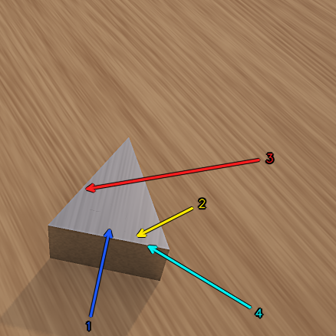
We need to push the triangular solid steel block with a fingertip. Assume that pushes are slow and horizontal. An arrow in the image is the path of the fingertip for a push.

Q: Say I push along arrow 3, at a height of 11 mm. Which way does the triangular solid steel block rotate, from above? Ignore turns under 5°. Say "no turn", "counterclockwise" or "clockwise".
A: counterclockwise
